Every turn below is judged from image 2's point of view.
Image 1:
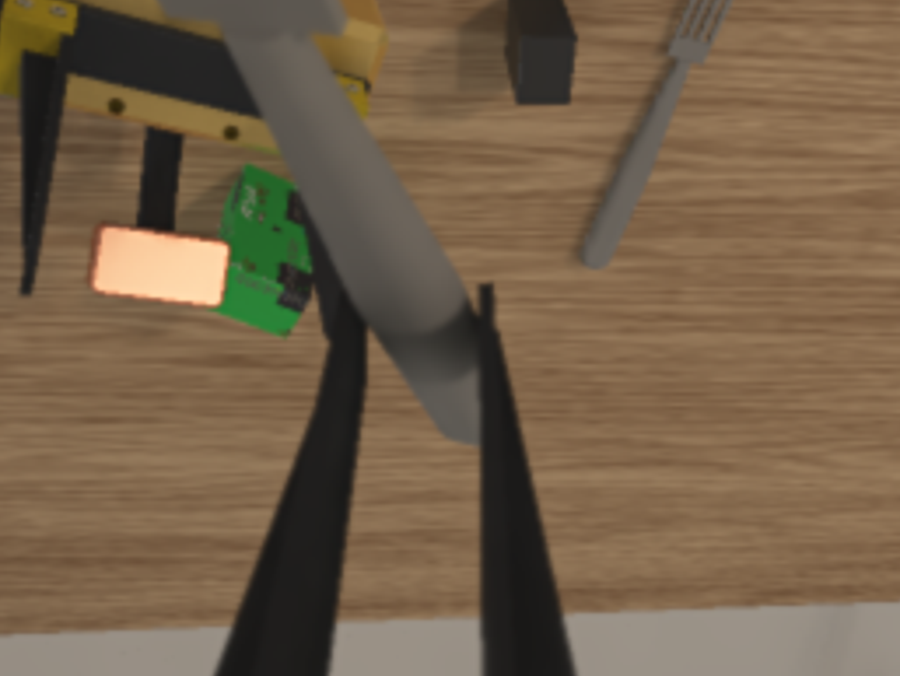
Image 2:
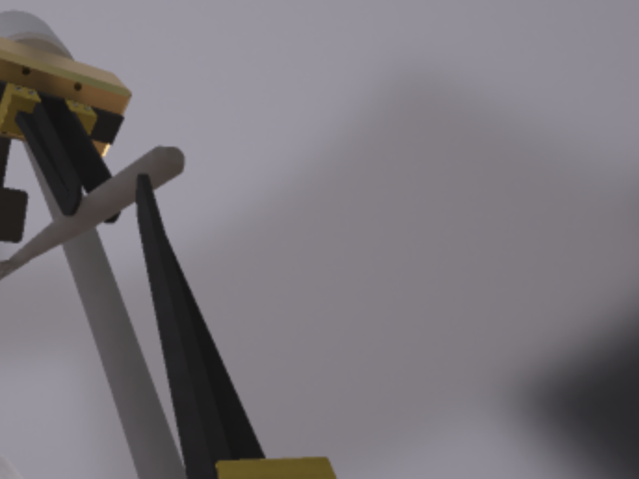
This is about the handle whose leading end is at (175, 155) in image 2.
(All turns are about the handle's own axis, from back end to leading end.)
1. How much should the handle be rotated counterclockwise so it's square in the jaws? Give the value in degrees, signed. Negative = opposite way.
-17
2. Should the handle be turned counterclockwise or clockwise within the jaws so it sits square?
Clockwise
